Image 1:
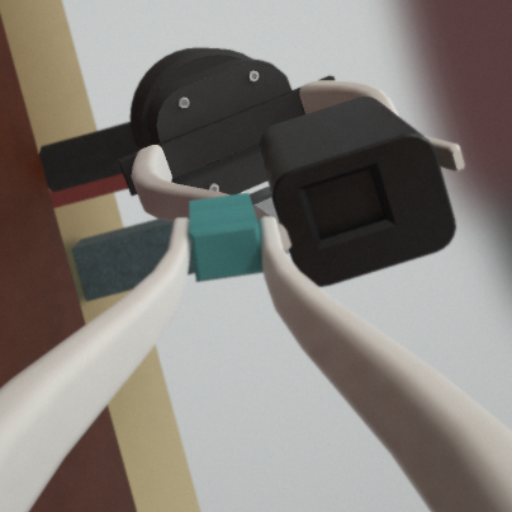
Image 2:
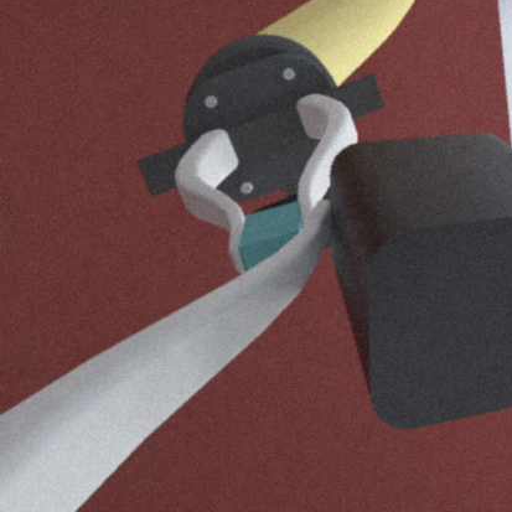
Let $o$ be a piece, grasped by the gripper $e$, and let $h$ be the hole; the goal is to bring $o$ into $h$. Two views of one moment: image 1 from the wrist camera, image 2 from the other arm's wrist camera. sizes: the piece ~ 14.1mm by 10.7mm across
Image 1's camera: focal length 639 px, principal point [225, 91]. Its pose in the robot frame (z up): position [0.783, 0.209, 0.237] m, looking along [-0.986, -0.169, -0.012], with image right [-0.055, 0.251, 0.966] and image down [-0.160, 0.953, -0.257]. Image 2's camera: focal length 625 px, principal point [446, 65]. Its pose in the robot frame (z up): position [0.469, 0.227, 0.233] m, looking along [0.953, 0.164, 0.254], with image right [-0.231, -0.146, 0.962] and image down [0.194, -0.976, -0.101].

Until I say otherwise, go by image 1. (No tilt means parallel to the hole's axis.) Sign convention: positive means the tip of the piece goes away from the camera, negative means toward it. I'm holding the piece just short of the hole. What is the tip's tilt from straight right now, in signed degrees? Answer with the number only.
2

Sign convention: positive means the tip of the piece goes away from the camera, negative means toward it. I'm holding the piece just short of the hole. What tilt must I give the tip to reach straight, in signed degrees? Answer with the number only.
-2

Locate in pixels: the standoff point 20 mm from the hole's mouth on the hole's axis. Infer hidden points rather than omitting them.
[364, 238]

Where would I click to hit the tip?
[221, 217]

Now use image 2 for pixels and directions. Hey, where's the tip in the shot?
[274, 261]

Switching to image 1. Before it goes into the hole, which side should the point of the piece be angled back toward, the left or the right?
It should be angled back toward the right.

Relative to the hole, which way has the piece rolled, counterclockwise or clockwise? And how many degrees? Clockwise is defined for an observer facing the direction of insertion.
Clockwise, 11°

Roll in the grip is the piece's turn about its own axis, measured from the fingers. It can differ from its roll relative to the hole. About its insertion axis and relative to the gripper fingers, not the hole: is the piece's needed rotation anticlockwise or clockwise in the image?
clockwise

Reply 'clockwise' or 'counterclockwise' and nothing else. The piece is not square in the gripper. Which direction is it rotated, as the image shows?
counterclockwise

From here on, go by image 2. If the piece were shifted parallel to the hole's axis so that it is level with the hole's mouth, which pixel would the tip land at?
[275, 276]

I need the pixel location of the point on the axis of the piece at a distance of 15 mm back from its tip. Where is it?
[276, 237]

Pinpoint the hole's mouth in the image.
[405, 217]

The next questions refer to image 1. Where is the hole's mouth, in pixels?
[347, 206]

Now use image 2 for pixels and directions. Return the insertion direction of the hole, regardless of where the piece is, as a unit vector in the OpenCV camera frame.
[0.29, 0.14, -0.95]

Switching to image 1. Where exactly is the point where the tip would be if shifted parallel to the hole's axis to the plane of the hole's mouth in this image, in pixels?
[221, 206]

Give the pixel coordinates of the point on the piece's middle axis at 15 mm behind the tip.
[225, 239]

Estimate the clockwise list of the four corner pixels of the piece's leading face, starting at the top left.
[193, 202], [245, 195], [249, 231], [198, 238]

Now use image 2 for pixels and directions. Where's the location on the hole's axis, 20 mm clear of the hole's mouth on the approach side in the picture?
[388, 189]

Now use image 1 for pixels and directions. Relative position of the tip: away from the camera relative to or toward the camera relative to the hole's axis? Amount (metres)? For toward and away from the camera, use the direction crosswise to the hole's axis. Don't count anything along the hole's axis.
Toward, 0.0088 m

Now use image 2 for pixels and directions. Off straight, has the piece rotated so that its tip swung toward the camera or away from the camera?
Toward the camera

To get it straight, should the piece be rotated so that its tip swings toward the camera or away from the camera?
Away from the camera
